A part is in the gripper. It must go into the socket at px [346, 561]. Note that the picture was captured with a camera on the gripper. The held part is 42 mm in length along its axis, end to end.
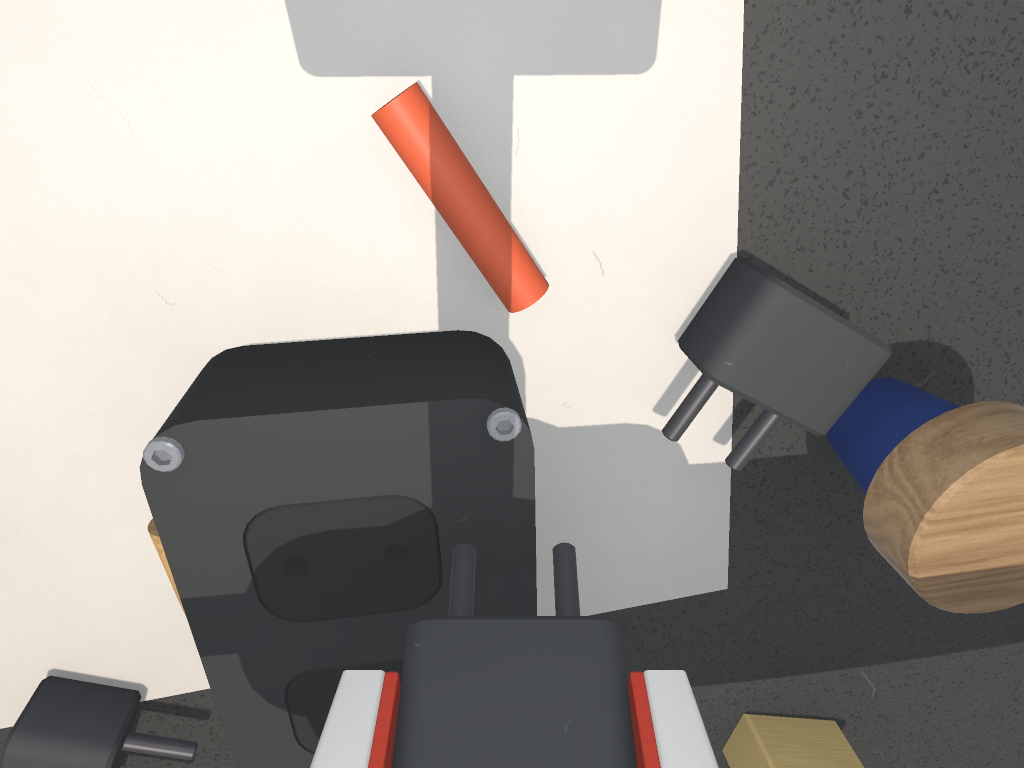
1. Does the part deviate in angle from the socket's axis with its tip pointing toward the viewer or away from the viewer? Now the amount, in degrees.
20.3 degrees toward

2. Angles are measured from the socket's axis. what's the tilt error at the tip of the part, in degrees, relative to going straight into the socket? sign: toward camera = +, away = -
+20.3°

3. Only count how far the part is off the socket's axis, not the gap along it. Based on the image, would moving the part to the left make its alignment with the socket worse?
No

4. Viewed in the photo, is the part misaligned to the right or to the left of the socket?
Right

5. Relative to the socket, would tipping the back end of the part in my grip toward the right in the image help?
Yes

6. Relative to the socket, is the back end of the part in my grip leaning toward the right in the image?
No

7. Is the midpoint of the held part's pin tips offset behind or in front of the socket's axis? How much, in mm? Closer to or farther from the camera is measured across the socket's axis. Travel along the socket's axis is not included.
4.7 mm in front

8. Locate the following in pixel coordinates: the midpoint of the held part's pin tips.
(514, 547)

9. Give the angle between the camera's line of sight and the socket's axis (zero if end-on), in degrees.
41.2

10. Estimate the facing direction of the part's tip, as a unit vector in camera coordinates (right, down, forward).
[0.00, -0.72, 0.70]

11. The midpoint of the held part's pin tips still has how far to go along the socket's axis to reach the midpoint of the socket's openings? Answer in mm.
3.8 mm

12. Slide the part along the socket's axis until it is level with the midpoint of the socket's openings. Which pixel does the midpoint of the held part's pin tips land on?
(511, 534)

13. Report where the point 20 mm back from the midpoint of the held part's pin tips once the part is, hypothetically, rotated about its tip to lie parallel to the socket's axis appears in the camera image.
(529, 627)
